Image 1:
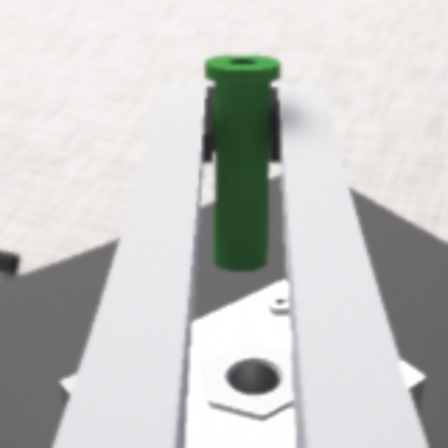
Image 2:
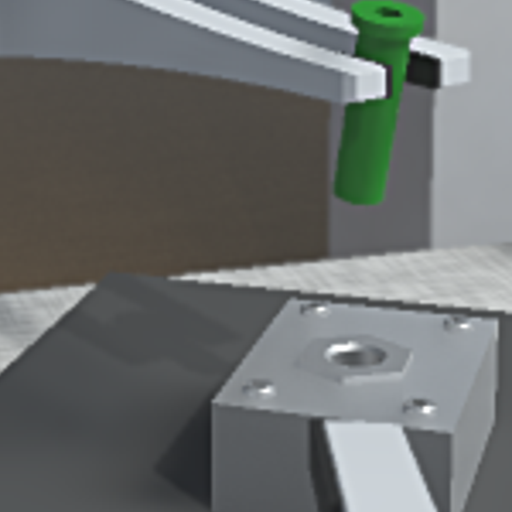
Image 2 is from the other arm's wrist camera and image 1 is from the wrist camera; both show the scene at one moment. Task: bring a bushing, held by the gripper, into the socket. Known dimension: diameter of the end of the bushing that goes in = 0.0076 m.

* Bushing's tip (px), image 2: (357, 193)
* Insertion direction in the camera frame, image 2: [0.02, 0.97, 0.23]
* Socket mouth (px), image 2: (355, 355)
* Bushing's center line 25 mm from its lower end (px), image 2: (384, 37)
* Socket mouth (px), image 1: (254, 376)
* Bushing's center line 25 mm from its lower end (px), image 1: (242, 89)
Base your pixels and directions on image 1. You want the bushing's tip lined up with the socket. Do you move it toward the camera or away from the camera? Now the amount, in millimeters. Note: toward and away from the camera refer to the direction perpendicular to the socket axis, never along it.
Away, 2.7 mm
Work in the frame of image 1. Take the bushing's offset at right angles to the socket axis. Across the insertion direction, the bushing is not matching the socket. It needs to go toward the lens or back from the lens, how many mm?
Back from the lens, 2.7 mm.
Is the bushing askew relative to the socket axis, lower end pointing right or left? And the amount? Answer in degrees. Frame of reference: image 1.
Left, 0.3°
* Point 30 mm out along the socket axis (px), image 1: (256, 216)
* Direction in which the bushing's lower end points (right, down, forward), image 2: [-0.09, 0.91, 0.41]
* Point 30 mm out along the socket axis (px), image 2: (358, 161)
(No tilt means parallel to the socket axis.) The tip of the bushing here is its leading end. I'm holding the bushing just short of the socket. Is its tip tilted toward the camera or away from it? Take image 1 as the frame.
Toward the camera.
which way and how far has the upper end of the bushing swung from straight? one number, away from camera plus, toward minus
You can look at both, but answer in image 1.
+12.7°
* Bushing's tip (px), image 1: (240, 261)
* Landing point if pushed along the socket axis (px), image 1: (239, 387)
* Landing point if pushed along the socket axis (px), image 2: (355, 346)
